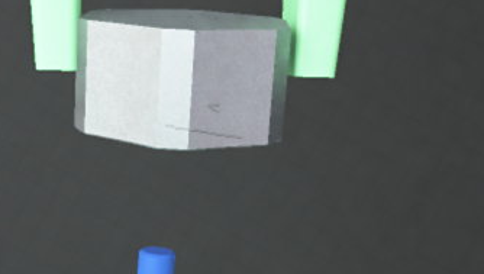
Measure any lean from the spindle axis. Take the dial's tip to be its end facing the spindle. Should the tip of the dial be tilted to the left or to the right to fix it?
The tip should be tilted to the left.

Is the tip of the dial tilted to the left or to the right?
The tip is tilted to the right.

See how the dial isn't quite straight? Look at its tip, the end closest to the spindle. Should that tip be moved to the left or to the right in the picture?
Left

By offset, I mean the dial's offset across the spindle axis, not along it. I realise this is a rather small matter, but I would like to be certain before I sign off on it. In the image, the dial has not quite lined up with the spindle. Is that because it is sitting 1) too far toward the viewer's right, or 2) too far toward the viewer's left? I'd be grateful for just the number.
1

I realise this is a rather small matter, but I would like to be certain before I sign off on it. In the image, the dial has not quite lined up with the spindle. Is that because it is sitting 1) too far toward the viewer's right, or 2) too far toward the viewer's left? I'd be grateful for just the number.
1

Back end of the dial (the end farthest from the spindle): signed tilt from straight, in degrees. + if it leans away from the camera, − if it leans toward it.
-6°

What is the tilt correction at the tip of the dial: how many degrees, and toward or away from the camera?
6° toward the camera

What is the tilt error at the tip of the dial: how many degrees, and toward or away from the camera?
6° away from the camera

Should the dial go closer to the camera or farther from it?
Closer
